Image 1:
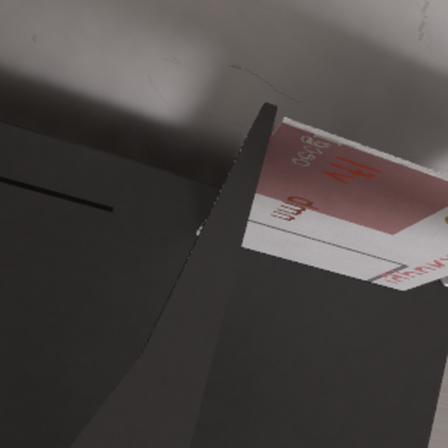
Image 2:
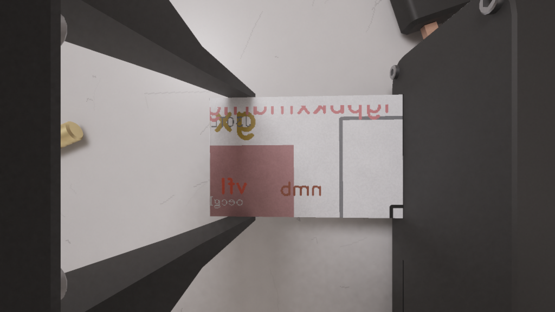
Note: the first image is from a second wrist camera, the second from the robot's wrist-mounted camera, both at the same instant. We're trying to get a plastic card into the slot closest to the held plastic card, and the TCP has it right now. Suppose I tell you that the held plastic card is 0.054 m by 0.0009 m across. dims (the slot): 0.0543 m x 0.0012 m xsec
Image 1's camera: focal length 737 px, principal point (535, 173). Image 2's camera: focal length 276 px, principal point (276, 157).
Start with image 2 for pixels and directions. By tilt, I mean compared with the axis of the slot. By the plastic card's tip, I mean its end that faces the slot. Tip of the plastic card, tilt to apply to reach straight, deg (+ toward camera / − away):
-2.9°

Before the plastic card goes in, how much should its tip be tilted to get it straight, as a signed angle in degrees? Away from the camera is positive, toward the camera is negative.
+2.9°

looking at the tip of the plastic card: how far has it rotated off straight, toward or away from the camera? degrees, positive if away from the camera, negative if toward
-2.9°
